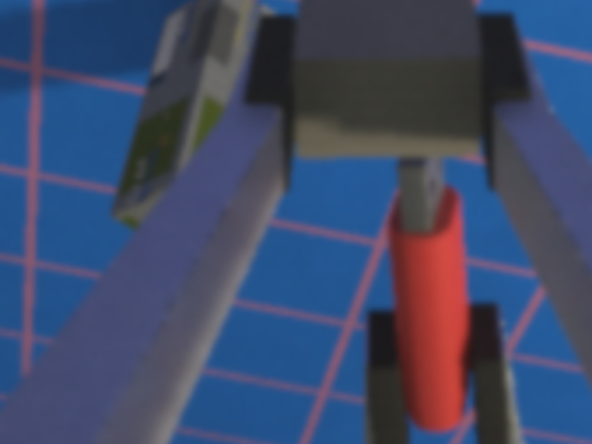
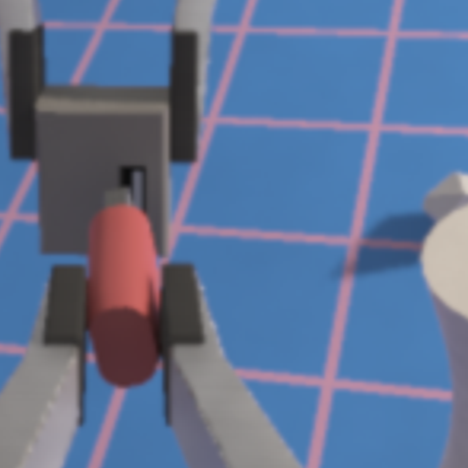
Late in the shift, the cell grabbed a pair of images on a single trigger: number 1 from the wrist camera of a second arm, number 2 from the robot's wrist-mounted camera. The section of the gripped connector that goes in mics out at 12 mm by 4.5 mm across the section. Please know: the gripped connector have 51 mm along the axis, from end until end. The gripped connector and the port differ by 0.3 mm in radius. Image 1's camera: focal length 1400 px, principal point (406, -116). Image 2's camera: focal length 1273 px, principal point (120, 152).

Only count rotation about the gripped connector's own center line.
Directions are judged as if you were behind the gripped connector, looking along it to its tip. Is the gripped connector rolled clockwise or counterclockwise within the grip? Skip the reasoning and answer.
Counterclockwise
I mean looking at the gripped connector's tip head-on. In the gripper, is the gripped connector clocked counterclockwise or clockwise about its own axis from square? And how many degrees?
Clockwise, 12°
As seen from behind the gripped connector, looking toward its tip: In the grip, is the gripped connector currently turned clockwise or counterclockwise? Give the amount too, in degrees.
Counterclockwise, 12°
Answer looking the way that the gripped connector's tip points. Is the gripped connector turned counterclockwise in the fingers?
Yes
